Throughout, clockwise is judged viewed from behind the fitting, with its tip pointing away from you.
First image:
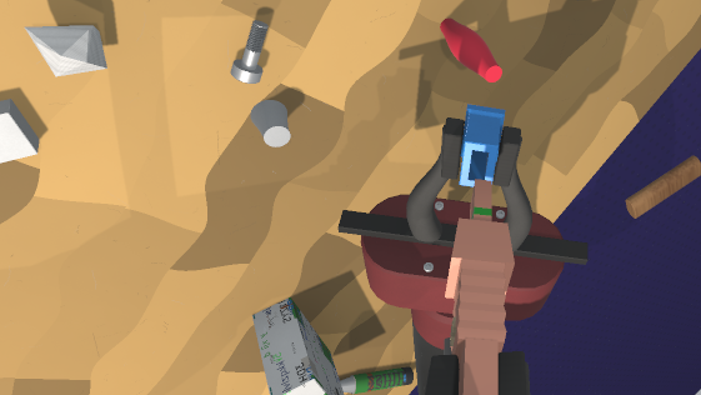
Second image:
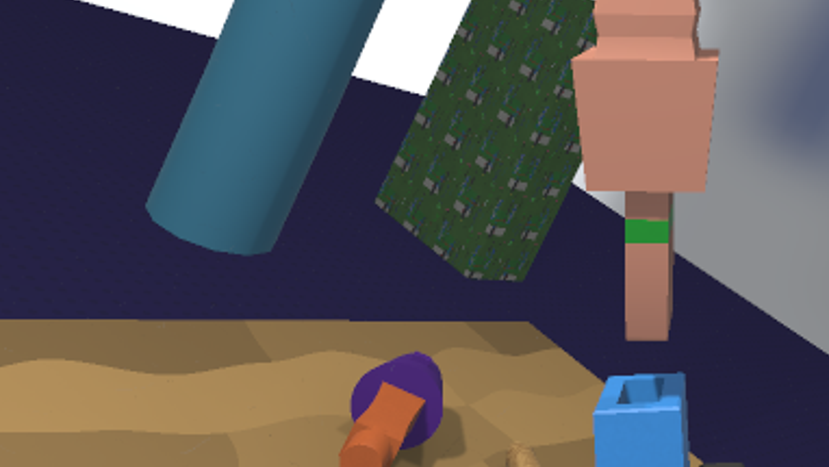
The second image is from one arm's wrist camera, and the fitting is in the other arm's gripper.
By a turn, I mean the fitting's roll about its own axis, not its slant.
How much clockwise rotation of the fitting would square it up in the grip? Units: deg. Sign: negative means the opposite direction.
-12.8
